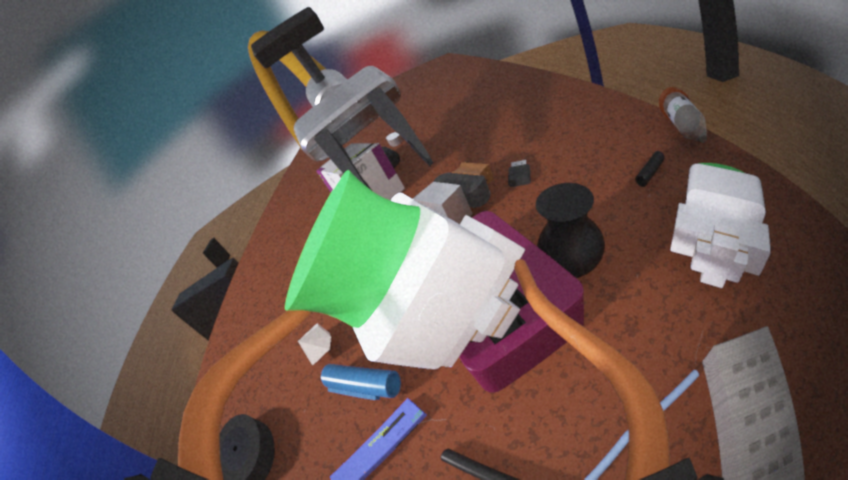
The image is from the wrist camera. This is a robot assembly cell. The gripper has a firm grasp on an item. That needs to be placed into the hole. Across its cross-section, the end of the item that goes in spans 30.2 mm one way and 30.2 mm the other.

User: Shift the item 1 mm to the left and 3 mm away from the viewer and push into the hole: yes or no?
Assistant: No. Swing the item's rear end 28 degrees to the right and 7 degrees away from the viewer, pivoting on its lower end. Roll it 8 degrees clockwise, as seen from its rear end. Then make that move, and slide it straight in.
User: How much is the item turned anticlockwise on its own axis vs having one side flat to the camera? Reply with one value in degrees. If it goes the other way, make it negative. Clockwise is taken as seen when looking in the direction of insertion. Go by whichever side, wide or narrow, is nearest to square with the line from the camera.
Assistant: -18
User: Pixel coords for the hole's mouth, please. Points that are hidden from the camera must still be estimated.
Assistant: (491, 310)
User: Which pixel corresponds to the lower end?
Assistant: (491, 305)
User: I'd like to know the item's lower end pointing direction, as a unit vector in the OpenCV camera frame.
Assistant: [0.76, 0.34, 0.55]
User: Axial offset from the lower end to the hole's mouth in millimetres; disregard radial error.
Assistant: 7 mm
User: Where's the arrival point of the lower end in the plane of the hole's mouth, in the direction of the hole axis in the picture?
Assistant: (495, 314)
